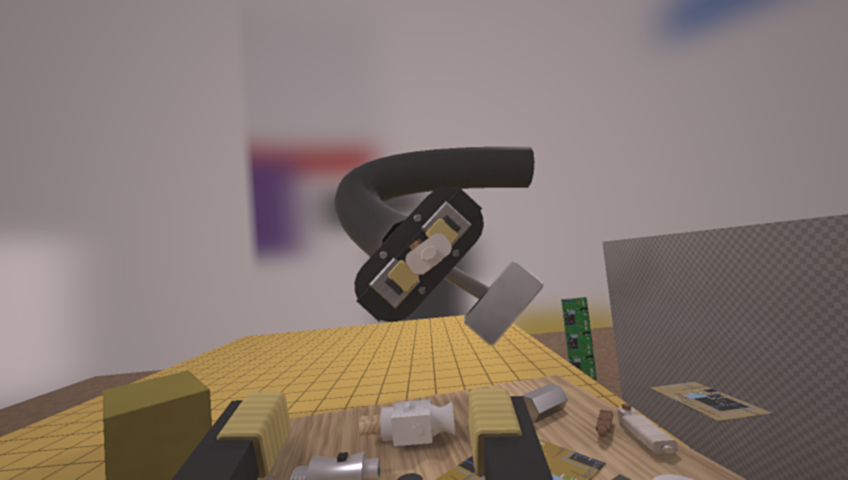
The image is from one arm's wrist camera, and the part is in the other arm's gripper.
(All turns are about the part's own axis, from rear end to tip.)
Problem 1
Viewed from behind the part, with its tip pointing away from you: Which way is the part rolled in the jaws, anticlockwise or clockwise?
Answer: anticlockwise

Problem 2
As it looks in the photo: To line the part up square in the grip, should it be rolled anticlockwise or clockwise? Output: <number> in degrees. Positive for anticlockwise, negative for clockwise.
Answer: 11

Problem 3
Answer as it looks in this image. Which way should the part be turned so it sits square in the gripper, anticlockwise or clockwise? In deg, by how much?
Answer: 11° anticlockwise

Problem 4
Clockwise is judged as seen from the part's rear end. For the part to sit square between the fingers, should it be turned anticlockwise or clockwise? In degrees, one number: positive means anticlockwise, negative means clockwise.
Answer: -11
